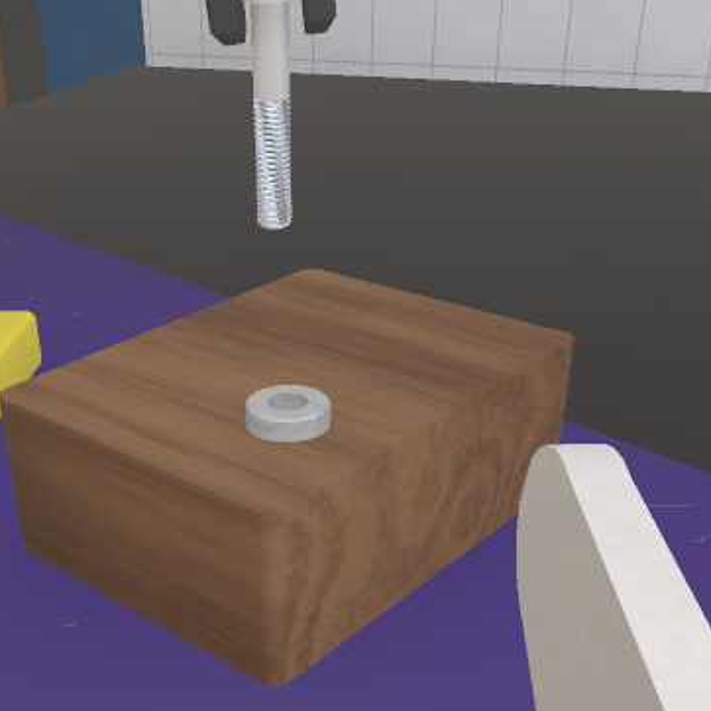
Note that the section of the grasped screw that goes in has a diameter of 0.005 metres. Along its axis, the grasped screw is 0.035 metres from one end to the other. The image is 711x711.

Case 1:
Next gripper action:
Swing the grasped screw's top 9 degrees away from the camera, pivoting on its leading end. Move the grasped screw 1.5 mm right and 1.2 mm away from the camera. Then guide it straight in.
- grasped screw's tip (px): [274, 222]
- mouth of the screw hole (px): [287, 401]
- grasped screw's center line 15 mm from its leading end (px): [272, 116]
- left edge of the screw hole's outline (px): [267, 401]
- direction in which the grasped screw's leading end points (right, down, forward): [0.04, 0.74, 0.67]
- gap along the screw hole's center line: 28.7 mm
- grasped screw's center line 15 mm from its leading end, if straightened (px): [272, 111]
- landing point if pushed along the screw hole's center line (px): [278, 404]
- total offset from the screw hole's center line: 1.9 mm
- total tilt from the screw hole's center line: 9 degrees
